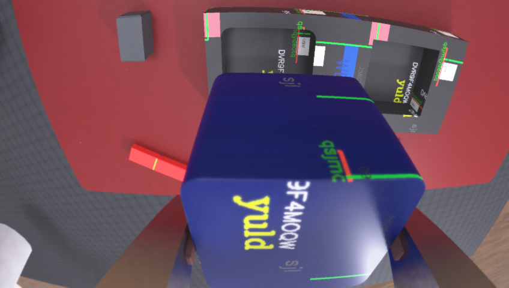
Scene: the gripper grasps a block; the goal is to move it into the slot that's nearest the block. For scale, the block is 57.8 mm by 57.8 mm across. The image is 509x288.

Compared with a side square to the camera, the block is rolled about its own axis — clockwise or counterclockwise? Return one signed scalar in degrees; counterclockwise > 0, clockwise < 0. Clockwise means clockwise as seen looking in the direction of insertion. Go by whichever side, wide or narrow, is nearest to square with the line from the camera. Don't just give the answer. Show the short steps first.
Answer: Across its leading end, its midline runs from [216, 135] to [349, 137]
Square to the camera, that would run from [218, 145] to [351, 127]
So it's rolled about 11° clockwise
Answer: -11
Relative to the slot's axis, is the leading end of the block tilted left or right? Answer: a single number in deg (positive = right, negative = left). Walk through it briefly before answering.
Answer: Leading end at [285, 136]
50 mm back along its center line: [297, 237]
If it were straight, that would be at [296, 236]
The difference has a component of 1.1 px right
At about 3.44 px/mm, that's 1.1 / 3.44 = 0.3 mm
Its rear end leans asin(0.3 / 50) = 0° that way
Answer: 0
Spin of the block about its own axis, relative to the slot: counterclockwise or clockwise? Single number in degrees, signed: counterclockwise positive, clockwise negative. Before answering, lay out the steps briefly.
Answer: Across its leading end, its midline runs from [216, 135] to [349, 137]
Matched to the slot, that would run from [216, 135] to [349, 138]
So it's rolled about 0°
Answer: 0
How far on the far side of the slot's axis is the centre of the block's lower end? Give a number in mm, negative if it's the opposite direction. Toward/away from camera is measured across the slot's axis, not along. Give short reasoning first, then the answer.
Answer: Leading end at [285, 136], slot at [267, 72]
Gap along the axis ≈ 72.1 mm
Pushed straight in, it lands at [276, 72]
Its miss has a component of 1.5 px away from the camera
Scale that way ≈ 1.42 px/mm
Offset = 1.5 / 1.42 = 1.1 mm
Answer: 1.1
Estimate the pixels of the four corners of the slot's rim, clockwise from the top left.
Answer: [220, 27], [317, 30], [307, 112], [224, 110]
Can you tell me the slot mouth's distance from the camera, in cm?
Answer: 17.9 cm
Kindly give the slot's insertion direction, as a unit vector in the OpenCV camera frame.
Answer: [0.02, -0.60, 0.80]
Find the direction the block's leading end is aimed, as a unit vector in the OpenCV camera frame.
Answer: [0.01, -0.60, 0.80]
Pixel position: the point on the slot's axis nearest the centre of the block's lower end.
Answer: [271, 135]
